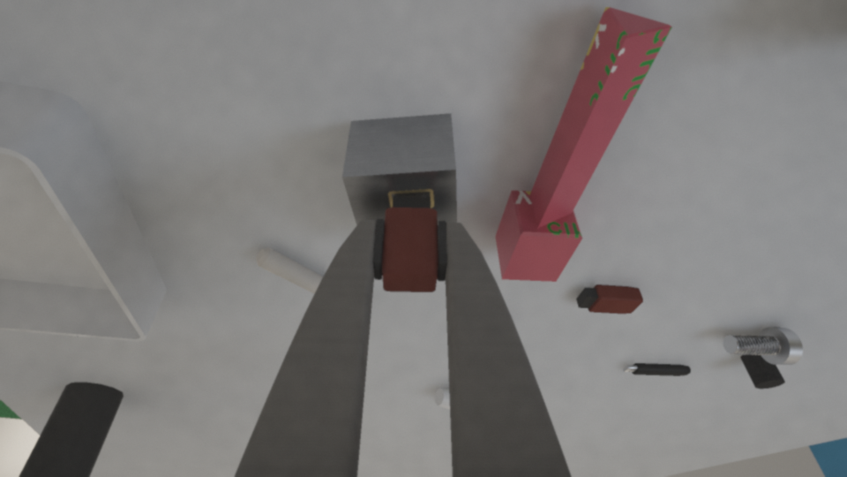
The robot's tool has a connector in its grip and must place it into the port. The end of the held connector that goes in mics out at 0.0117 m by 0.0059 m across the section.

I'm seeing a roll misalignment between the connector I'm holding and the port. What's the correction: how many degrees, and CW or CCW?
6.6° CCW
